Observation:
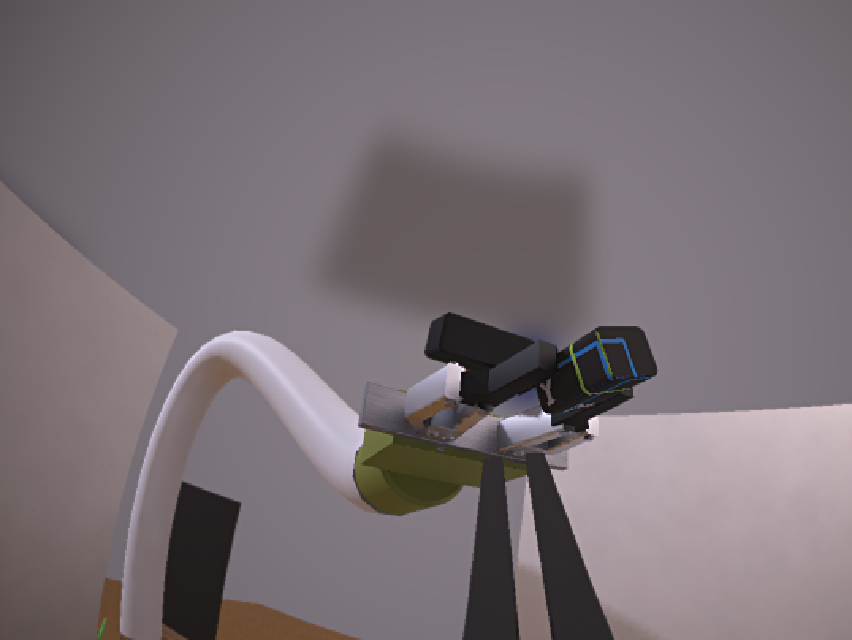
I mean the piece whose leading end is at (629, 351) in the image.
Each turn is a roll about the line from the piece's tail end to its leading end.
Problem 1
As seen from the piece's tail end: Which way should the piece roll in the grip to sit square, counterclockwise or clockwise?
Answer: counterclockwise
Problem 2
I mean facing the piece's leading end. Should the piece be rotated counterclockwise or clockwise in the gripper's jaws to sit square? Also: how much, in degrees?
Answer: 20° clockwise
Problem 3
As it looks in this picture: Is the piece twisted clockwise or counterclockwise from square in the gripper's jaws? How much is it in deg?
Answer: 20° counterclockwise
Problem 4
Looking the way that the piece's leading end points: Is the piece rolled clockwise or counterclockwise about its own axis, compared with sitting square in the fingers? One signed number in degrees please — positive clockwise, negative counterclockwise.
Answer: 20
